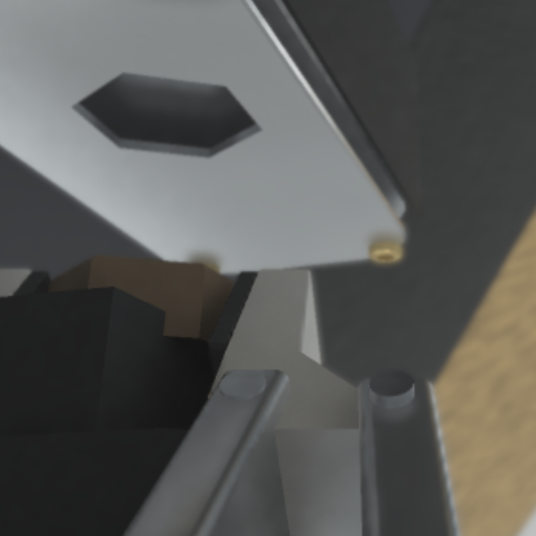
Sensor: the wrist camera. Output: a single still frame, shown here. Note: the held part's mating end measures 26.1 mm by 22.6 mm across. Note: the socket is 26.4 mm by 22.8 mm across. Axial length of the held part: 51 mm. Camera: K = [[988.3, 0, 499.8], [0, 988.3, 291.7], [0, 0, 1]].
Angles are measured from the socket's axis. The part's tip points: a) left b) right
b

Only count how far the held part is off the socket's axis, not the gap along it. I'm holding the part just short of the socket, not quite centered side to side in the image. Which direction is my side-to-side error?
Leftward.

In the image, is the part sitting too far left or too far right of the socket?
Left

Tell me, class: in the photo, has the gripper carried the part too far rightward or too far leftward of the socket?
It has carried it too far leftward.

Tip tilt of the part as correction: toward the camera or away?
As correction, the tip should be tilted 2° away from the camera.

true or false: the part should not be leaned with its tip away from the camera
false

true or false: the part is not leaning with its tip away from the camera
true

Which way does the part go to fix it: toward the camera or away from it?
Away from the camera, 5 mm.

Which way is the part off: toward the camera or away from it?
Toward the camera, 5 mm.

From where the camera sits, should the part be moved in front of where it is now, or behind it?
behind
